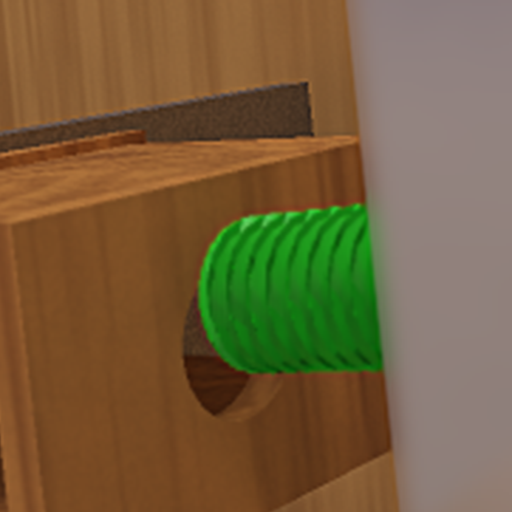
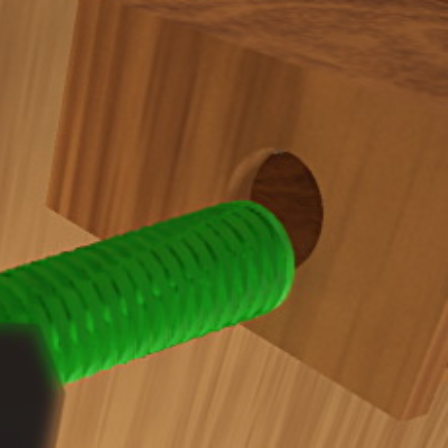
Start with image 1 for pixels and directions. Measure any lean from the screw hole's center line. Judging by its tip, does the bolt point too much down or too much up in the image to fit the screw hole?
down
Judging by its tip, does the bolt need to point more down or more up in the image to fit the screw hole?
up
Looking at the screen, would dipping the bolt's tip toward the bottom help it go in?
No
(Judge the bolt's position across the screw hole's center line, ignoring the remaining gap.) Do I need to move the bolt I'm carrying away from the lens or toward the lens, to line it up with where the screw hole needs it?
I need to move it away from the lens.
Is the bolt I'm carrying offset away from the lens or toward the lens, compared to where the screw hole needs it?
It's offset toward the lens.
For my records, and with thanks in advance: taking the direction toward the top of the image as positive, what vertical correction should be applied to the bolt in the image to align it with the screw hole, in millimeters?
-5.5 mm
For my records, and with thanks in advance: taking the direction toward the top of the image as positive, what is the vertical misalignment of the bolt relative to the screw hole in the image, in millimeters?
+5.5 mm
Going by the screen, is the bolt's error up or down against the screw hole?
The error is up on the screen.
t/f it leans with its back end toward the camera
true
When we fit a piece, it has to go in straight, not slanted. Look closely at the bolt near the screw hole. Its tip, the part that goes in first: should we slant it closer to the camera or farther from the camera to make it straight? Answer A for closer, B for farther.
A
